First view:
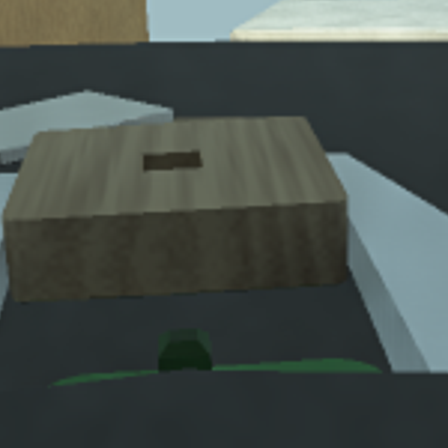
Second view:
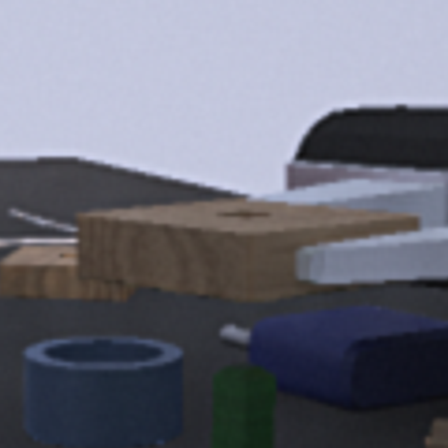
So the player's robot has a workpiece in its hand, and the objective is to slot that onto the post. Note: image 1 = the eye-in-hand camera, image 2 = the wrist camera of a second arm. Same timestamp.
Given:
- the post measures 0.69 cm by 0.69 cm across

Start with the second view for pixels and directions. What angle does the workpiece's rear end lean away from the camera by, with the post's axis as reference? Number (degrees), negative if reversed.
+1
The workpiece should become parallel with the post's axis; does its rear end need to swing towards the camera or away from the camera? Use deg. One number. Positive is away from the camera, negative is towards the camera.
-1
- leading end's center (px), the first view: (176, 235)
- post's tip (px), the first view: (183, 334)
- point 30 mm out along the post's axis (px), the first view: (167, 110)
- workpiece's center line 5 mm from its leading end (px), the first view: (174, 197)
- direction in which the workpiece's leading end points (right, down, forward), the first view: [0.08, 0.94, 0.33]
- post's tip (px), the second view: (243, 365)
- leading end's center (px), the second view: (244, 277)
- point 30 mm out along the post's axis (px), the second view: (245, 172)
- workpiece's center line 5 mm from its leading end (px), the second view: (245, 245)
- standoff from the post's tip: 13.8 mm
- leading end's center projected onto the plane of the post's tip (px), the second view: (244, 365)
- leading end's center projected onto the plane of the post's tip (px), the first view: (183, 334)
